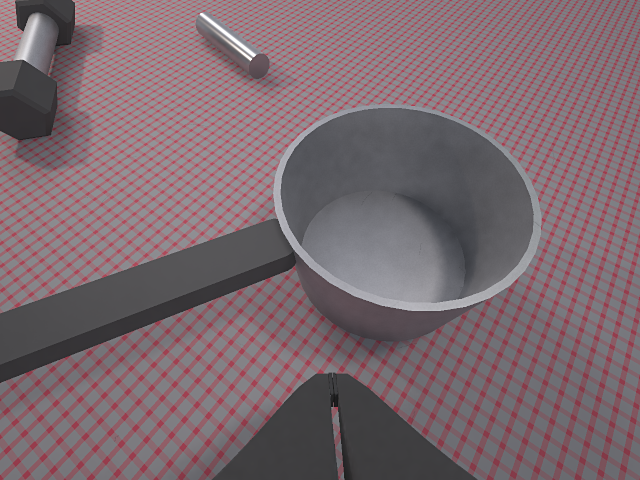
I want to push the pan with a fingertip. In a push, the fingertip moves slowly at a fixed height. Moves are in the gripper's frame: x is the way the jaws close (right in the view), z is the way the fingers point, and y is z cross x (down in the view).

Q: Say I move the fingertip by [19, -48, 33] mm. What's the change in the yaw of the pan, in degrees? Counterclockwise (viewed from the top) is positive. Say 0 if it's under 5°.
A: 0
